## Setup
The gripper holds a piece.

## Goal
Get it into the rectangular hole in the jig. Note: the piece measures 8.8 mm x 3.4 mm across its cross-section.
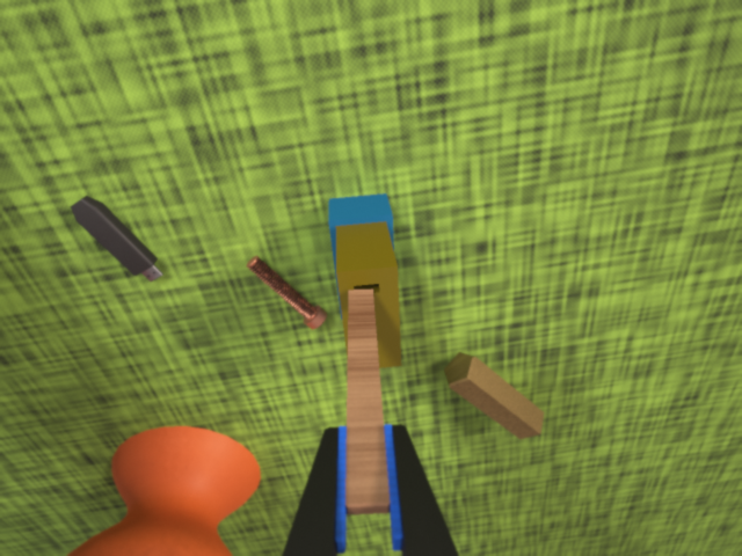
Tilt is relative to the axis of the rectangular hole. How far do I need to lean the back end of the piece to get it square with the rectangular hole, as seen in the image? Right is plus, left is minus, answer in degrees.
1.9°
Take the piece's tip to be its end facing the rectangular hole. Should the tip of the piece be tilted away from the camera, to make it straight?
No
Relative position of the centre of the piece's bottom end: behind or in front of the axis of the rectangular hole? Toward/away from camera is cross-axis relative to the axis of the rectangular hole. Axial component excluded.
behind
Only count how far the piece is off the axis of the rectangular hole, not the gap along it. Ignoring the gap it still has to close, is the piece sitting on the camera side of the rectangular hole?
No
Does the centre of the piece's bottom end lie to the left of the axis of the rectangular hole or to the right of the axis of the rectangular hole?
left
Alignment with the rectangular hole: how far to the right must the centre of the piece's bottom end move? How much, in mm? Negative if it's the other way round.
2.3
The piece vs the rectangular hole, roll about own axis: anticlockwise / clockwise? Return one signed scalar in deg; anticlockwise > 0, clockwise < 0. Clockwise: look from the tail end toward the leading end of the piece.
-3.0
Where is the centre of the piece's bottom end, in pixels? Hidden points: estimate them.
[360, 293]
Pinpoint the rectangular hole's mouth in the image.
[366, 289]
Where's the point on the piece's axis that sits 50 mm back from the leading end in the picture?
[364, 394]
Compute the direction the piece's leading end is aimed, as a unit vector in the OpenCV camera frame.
[-0.03, -0.51, 0.86]
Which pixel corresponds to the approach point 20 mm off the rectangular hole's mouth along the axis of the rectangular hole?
[370, 323]
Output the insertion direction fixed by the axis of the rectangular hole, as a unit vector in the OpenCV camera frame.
[-0.07, -0.53, 0.85]
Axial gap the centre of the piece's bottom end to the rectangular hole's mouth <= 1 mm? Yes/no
yes
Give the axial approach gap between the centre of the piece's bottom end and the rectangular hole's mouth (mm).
0.3 mm
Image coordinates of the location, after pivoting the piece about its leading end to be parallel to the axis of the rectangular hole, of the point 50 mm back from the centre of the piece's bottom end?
[371, 398]
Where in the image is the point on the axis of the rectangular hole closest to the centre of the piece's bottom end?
[366, 289]
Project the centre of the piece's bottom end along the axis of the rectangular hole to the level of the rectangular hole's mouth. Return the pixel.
[360, 292]
